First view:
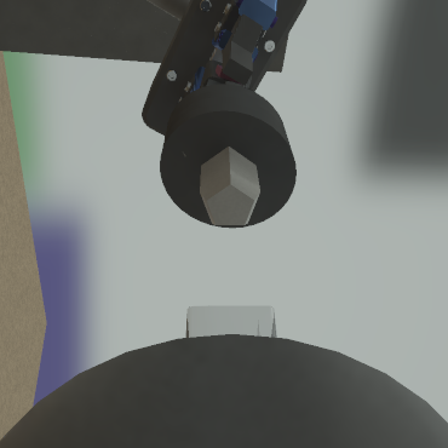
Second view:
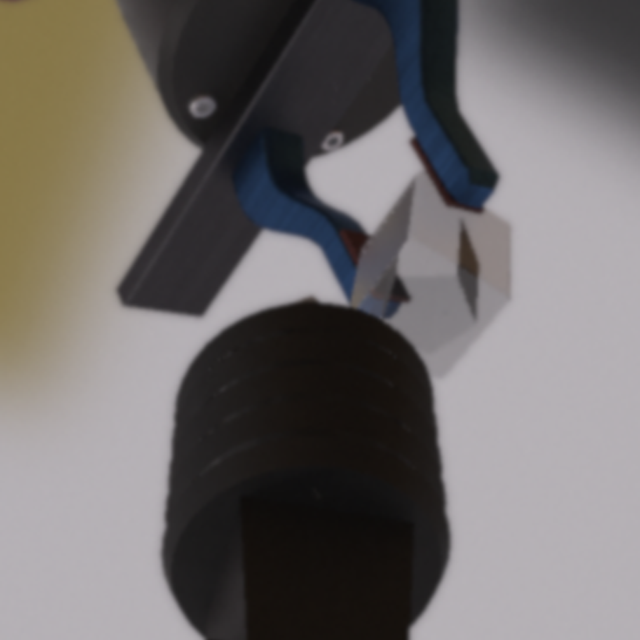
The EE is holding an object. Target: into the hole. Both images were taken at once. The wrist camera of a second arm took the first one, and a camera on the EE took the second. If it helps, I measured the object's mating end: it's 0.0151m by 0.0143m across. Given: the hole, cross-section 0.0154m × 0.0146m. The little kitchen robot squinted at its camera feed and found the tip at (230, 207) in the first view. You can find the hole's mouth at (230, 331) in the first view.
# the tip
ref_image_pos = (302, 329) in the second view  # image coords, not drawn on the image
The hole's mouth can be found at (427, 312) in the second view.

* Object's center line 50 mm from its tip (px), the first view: (226, 134)
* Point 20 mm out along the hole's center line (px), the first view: (228, 273)
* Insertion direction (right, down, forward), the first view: [0.02, 0.71, -0.70]
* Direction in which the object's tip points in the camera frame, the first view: [0.03, 0.60, -0.80]
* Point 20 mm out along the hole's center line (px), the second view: (420, 383)
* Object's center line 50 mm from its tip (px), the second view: (306, 591)
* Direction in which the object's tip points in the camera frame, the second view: [-0.01, -0.71, 0.71]
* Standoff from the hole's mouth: 23 mm
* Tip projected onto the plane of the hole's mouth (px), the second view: (321, 250)
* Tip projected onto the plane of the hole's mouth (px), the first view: (232, 272)

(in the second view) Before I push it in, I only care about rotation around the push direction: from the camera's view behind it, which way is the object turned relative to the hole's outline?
Counterclockwise

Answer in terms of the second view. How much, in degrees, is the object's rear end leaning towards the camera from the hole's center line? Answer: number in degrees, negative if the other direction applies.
-3.6

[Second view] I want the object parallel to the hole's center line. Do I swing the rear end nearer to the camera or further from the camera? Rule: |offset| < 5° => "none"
none

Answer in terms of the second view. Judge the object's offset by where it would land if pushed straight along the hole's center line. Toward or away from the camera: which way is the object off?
Toward the camera

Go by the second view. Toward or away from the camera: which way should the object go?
Away from the camera

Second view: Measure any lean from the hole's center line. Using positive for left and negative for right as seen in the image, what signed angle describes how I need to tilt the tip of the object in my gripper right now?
-8.1°

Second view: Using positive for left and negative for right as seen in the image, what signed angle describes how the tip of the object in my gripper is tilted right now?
8.1°

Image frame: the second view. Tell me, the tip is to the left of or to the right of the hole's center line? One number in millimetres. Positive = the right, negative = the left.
-18

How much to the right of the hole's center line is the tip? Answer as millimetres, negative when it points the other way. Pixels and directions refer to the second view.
-18

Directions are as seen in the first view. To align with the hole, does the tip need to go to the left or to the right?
Left
